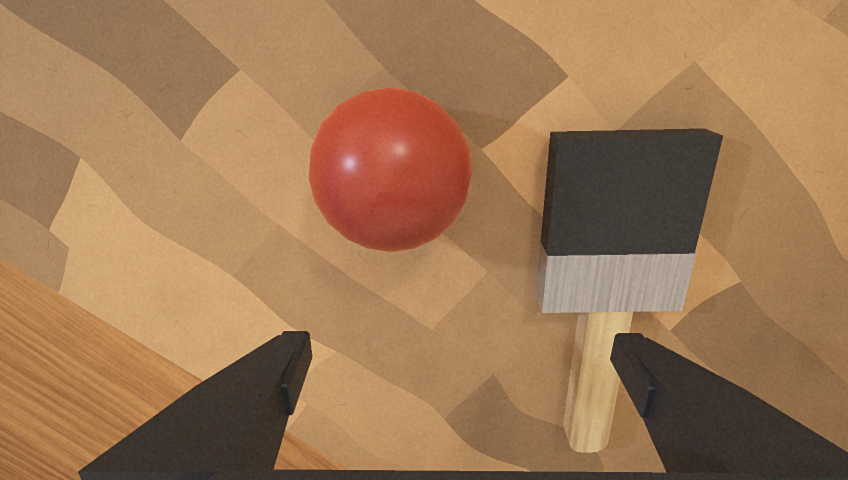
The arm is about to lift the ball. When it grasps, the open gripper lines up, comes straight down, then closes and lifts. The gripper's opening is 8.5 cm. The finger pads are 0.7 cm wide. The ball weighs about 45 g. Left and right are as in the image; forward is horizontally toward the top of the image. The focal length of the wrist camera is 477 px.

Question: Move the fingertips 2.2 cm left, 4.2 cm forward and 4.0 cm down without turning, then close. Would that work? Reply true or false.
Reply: true
